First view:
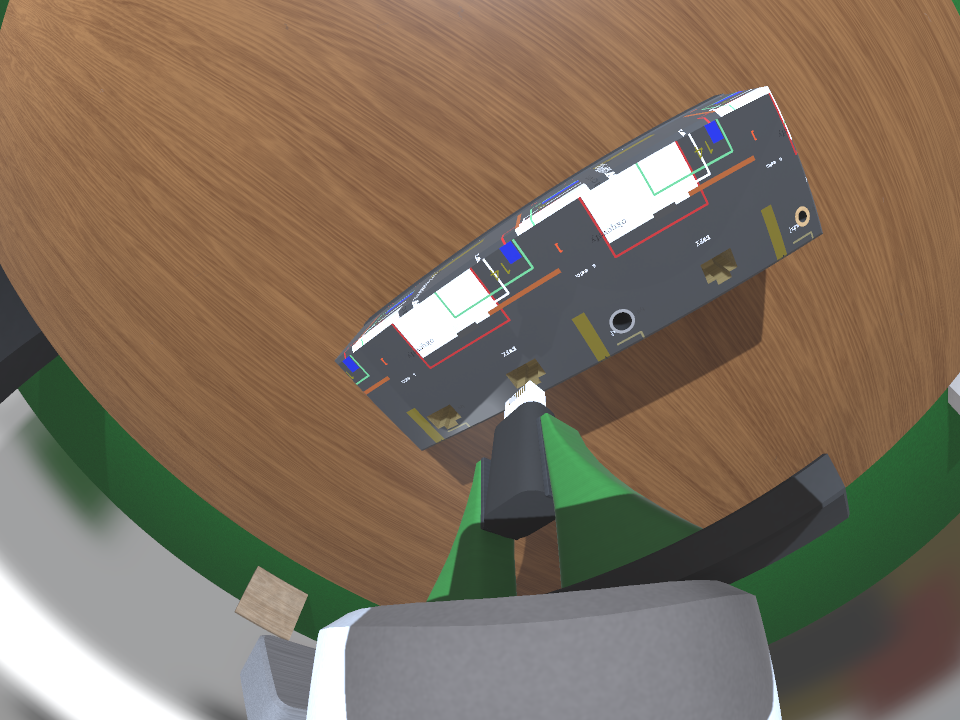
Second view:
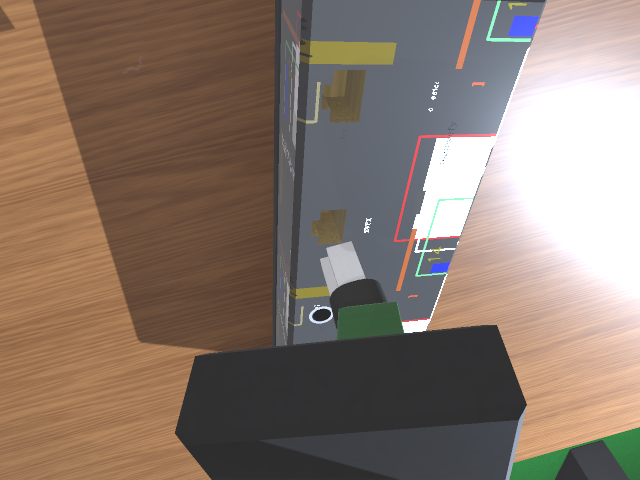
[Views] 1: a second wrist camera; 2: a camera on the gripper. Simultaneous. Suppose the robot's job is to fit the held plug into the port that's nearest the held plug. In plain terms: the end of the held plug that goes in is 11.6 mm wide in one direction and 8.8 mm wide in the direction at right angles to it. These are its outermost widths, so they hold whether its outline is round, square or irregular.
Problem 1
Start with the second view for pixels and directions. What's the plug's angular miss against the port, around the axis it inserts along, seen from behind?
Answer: 14 degrees counterclockwise

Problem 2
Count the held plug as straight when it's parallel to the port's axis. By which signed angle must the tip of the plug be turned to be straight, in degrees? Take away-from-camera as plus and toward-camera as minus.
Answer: +3°

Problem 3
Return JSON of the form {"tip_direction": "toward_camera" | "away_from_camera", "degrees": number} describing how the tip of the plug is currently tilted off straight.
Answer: {"tip_direction": "toward_camera", "degrees": 3}
